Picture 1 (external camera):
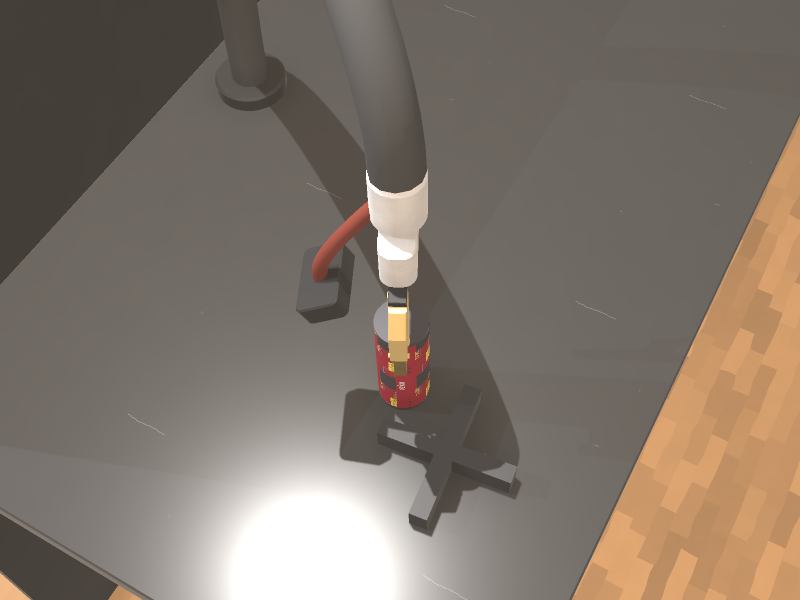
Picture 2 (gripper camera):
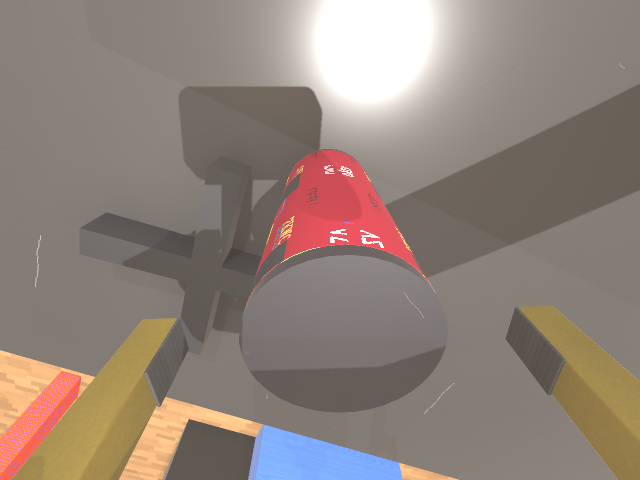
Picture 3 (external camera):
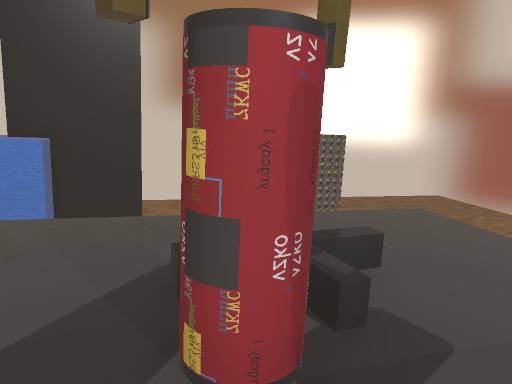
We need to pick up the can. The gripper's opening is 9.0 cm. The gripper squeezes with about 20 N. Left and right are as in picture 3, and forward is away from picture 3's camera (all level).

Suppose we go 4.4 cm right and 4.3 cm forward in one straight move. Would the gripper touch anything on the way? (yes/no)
yes
